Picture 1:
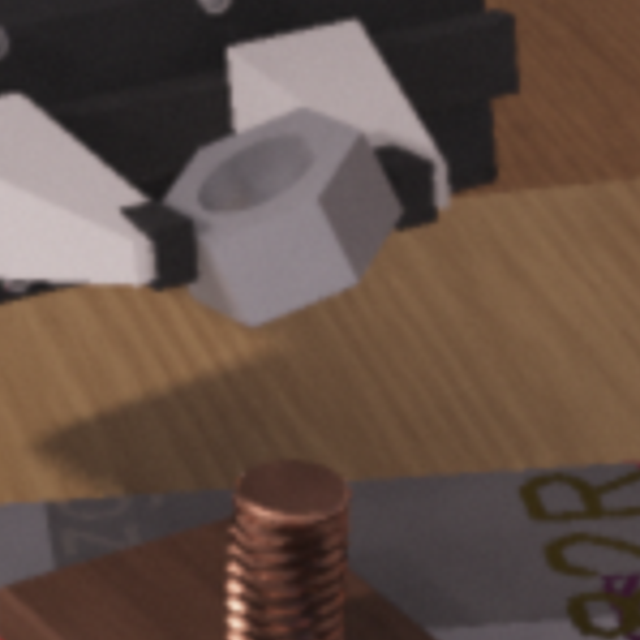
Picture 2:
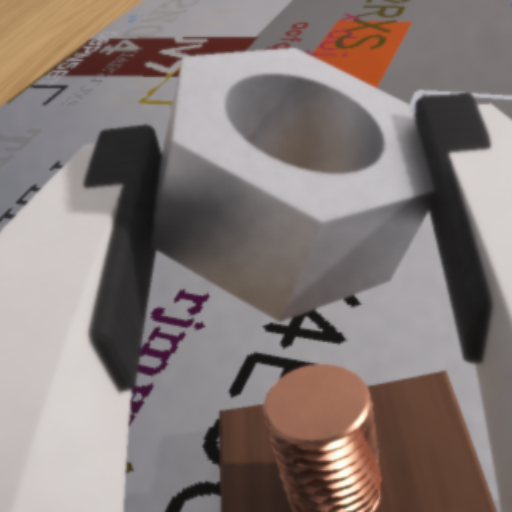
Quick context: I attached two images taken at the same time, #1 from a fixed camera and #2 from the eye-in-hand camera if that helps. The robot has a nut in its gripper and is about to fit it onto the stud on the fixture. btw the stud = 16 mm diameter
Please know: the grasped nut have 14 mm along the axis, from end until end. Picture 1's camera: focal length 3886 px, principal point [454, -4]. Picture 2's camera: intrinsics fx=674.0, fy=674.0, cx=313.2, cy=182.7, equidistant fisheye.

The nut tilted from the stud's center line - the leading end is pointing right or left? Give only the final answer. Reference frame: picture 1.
Right

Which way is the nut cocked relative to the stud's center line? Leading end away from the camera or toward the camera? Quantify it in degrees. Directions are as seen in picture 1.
Away, 5°

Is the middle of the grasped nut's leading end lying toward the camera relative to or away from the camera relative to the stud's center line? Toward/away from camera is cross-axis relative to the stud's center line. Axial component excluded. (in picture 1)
Away

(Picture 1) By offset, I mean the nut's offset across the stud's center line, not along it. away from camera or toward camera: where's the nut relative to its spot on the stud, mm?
away from camera, 2.1 mm

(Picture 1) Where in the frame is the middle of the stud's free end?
[292, 487]

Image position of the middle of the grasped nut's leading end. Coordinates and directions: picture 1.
[299, 257]

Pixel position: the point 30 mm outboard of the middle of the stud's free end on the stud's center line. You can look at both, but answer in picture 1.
[300, 284]

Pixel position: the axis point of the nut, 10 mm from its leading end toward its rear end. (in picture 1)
[268, 196]

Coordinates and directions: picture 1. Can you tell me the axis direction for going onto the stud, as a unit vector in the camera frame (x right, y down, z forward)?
[-0.05, 0.92, 0.38]

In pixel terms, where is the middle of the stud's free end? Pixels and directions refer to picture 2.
[316, 400]

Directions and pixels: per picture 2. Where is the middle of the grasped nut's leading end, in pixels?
[270, 218]

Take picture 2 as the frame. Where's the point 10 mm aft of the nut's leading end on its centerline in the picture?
[296, 147]

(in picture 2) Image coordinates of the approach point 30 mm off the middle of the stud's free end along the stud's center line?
[282, 228]

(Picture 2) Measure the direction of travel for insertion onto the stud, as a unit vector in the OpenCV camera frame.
[0.13, 0.85, 0.50]

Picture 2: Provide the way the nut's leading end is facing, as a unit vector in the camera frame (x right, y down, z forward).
[-0.30, 0.75, 0.59]

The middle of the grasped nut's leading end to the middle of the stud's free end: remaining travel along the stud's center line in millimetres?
32.9 mm

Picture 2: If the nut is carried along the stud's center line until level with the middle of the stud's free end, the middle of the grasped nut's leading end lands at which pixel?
[310, 411]

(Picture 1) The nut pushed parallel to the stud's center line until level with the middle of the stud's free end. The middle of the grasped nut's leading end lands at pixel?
[290, 479]

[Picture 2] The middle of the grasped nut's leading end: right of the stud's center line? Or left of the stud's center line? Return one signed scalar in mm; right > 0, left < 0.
-1.1
